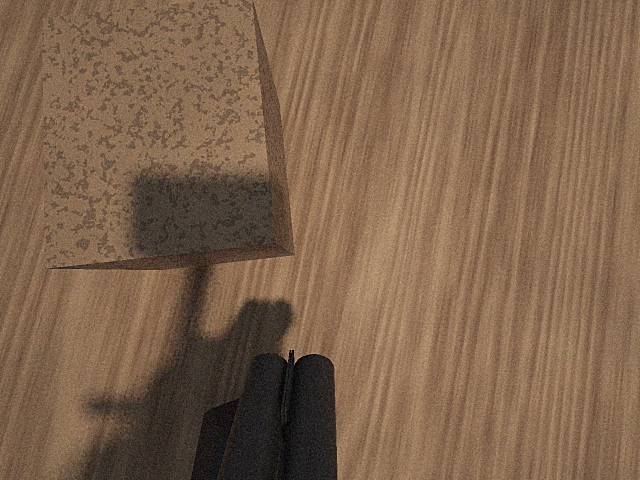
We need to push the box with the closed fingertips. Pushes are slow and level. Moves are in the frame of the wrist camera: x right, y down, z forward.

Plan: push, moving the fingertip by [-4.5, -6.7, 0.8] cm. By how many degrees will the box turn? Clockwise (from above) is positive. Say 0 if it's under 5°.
0

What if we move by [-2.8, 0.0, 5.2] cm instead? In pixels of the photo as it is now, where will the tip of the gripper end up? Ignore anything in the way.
[248, 325]

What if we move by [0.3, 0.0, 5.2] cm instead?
[307, 325]

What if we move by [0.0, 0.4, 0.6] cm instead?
[294, 372]

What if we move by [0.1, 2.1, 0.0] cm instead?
[296, 428]
